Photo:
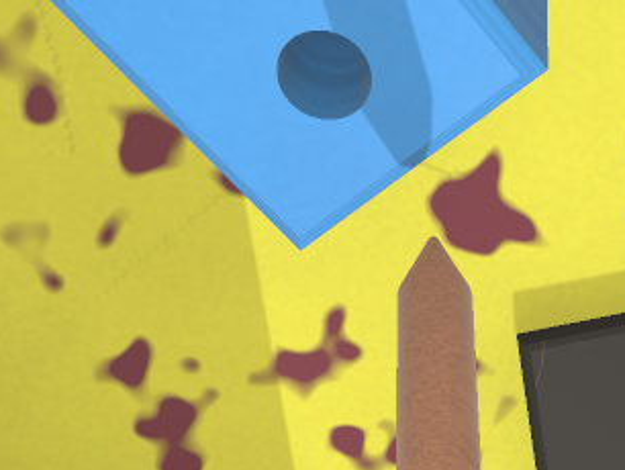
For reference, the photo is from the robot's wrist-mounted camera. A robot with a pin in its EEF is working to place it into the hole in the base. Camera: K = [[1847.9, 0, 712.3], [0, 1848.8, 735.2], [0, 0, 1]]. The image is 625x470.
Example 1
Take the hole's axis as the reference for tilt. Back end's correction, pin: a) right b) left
b
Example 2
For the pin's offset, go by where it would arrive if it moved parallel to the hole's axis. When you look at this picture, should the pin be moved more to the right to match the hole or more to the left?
left
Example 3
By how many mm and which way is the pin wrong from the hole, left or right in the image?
9.0 mm right
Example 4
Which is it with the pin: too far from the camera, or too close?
Too far from the camera, 9.8 mm.
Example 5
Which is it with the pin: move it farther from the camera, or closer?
Move it closer to the camera, 9.8 mm.
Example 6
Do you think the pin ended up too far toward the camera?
No
